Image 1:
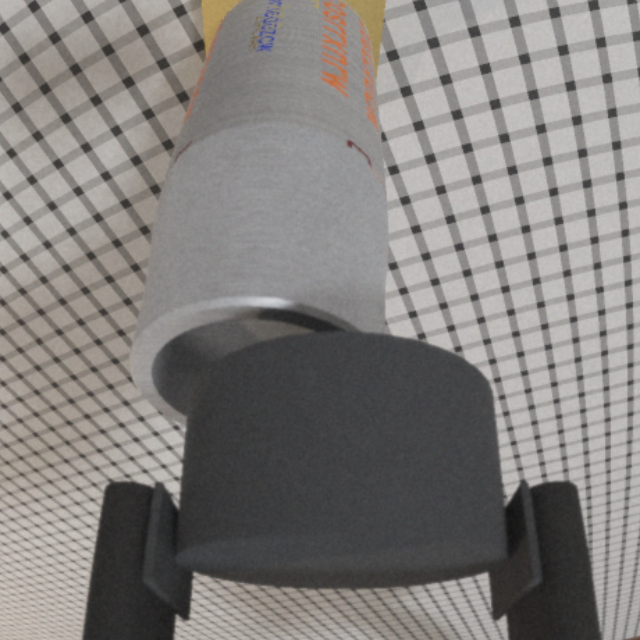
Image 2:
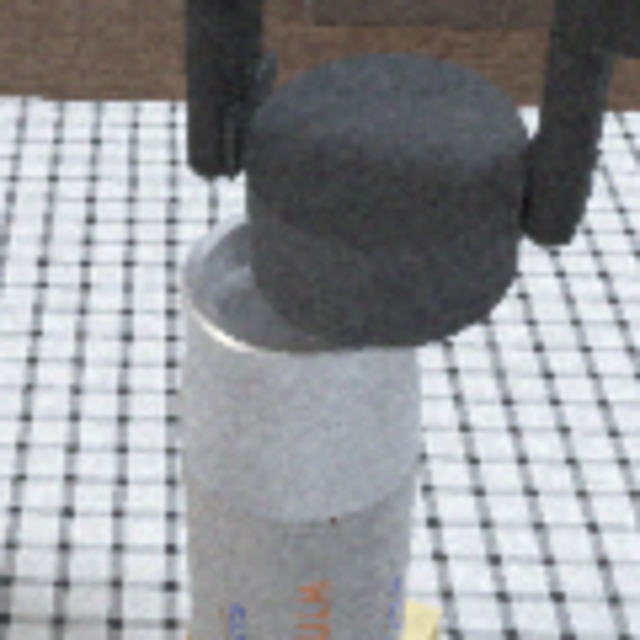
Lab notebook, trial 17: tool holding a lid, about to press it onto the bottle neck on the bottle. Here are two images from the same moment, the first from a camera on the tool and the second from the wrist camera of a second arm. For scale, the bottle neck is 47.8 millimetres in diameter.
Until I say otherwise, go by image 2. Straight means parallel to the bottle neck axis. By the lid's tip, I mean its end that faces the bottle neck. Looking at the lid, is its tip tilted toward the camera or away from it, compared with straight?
away
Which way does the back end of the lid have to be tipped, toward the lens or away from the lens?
Away from the lens
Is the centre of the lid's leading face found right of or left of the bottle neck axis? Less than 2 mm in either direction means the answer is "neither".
right
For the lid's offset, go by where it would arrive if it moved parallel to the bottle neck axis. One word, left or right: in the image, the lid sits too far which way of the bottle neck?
right
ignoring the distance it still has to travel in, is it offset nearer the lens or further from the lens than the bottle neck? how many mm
nearer the lens, 0.8 mm
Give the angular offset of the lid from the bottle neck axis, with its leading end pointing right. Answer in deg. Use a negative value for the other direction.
2
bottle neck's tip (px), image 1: x=257, y=385
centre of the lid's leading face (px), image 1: x=341, y=409
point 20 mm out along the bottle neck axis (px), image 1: x=250, y=487
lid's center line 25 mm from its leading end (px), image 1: x=341, y=555
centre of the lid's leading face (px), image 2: x=382, y=249
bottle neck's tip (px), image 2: x=301, y=273
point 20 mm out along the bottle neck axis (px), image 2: x=302, y=194
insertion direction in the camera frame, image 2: [0.08, 0.69, 0.72]
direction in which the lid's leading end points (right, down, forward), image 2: [0.12, 0.62, 0.77]
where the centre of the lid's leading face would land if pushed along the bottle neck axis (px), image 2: x=381, y=277
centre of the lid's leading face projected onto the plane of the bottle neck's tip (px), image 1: x=341, y=374
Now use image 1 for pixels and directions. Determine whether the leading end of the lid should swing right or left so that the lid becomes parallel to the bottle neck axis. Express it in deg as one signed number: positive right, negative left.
0
